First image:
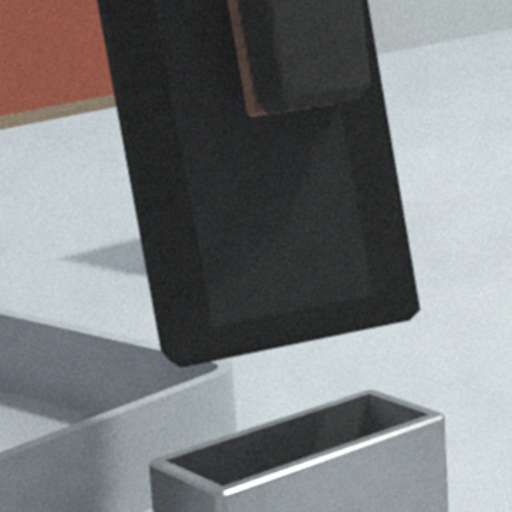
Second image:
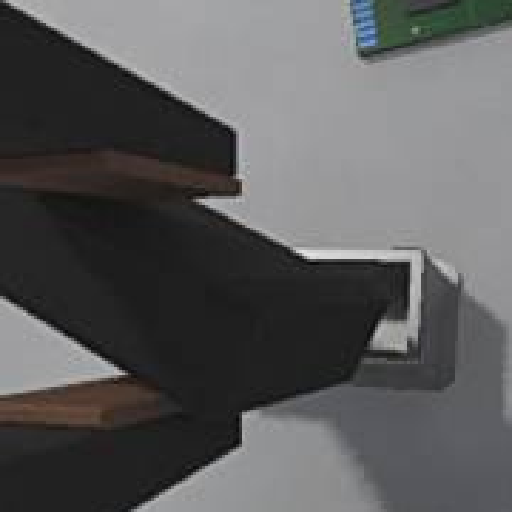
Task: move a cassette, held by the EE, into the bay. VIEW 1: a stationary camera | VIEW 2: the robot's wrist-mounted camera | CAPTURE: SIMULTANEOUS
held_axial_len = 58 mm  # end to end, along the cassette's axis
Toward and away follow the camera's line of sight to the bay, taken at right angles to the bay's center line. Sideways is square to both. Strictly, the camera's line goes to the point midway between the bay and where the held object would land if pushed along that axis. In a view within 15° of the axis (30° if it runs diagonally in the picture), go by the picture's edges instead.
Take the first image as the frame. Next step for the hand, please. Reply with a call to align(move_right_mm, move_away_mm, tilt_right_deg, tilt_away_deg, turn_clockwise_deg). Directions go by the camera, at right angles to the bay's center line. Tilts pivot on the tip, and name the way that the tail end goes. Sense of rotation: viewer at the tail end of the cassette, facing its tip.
align(0.5, 0.2, 6, -10, -26)
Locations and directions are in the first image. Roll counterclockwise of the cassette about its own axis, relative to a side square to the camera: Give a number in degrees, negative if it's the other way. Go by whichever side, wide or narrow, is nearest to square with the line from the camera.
9
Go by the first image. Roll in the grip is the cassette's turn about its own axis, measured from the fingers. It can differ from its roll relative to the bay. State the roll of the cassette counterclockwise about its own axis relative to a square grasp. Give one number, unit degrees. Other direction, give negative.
-28
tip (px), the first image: (291, 340)
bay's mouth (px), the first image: (301, 436)
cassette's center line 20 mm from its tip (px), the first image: (268, 206)
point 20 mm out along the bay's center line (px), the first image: (293, 308)
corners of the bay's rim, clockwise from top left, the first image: (164, 460), (369, 393), (429, 414), (222, 486)
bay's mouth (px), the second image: (293, 301)
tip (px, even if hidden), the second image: (267, 284)
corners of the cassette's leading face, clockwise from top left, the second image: (192, 207), (380, 304), (349, 366), (165, 265)
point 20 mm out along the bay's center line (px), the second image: (254, 276)
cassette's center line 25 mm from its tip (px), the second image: (204, 284)
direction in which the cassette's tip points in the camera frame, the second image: [0.46, 0.04, 0.89]
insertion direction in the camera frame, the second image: [0.44, 0.24, 0.86]
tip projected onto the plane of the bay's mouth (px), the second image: (296, 301)
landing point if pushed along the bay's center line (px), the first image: (298, 437)
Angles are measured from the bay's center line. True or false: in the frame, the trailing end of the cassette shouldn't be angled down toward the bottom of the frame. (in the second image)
True
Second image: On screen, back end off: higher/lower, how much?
Lower, 10°
